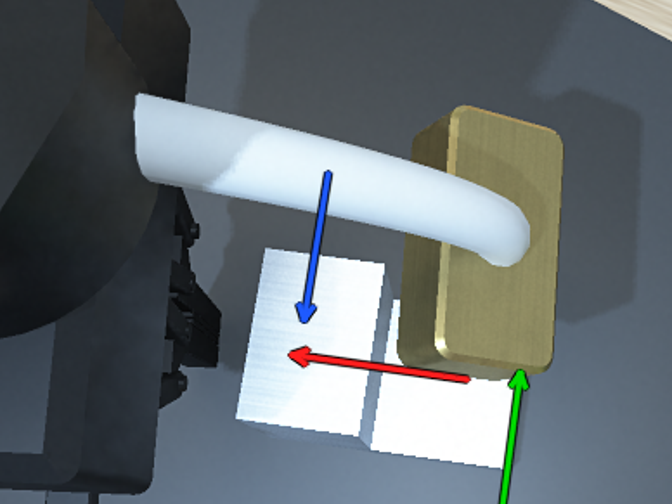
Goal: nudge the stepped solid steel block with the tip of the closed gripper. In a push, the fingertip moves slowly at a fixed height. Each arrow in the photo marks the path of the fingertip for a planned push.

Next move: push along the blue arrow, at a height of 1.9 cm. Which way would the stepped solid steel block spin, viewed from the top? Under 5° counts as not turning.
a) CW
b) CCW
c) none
b
